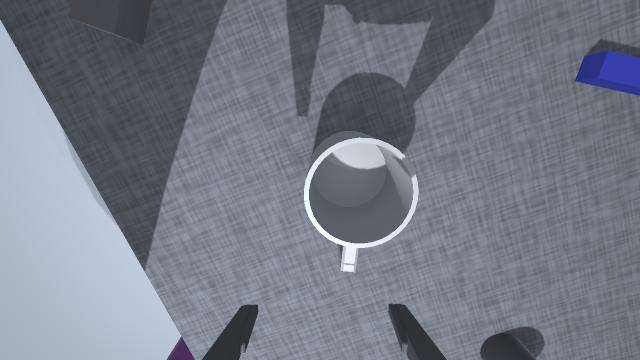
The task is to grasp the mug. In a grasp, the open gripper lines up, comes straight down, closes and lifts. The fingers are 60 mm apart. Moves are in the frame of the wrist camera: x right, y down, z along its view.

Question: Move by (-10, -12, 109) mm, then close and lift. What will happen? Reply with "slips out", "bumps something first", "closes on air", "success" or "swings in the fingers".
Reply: bumps something first

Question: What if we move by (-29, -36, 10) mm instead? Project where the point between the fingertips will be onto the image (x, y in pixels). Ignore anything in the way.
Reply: (264, 226)
